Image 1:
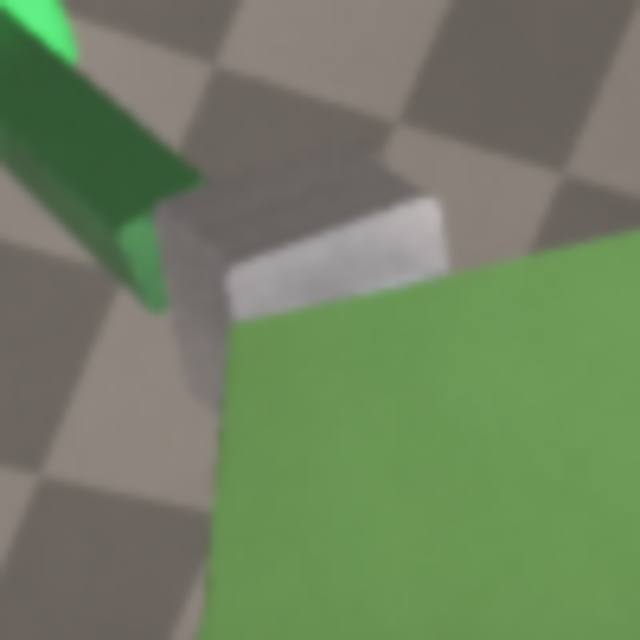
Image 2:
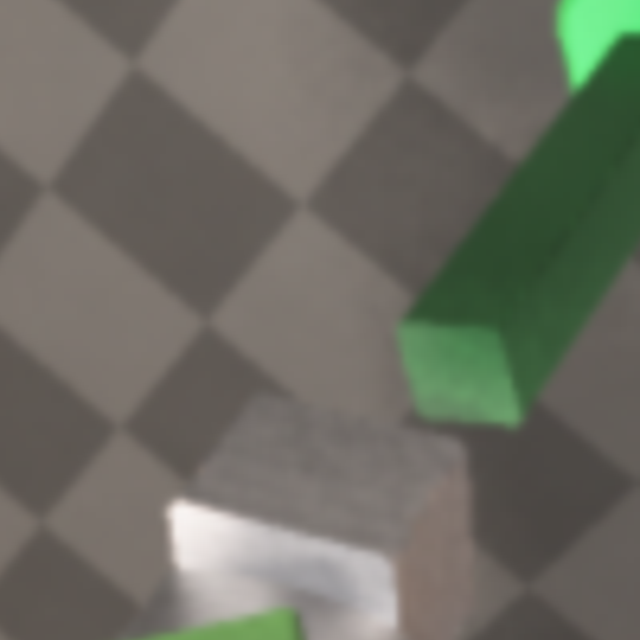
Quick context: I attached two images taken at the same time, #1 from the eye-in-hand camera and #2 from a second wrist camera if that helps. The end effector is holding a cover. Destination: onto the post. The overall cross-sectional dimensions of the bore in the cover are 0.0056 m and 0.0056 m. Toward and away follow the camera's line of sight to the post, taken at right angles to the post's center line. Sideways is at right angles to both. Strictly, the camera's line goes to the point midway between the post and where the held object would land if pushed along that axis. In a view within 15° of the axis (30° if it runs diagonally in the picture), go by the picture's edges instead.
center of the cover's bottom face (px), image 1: [268, 264]
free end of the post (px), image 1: [181, 247]
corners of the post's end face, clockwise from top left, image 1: [115, 231], [210, 177], [245, 263], [152, 317]
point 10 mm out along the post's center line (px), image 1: [277, 333]
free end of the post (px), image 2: [458, 374]
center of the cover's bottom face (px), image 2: [366, 499]
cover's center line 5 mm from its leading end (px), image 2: [319, 571]
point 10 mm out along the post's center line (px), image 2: [363, 504]
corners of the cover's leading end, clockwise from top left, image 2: [252, 385], [469, 436], [478, 610], [272, 556]
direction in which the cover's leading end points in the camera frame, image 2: [0.42, -0.48, 0.77]
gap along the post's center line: 7.5 mm
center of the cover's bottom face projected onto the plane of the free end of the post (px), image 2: [436, 403]
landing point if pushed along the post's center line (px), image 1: [196, 203]
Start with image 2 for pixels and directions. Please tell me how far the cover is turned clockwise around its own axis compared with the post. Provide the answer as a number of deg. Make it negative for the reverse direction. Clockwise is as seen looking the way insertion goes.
+11
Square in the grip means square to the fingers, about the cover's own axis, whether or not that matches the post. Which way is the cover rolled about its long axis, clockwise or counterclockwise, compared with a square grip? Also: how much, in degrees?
11° clockwise
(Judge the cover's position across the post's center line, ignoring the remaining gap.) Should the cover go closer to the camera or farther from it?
Closer
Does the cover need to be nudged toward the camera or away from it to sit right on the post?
Toward it
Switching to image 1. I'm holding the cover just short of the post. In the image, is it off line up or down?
up
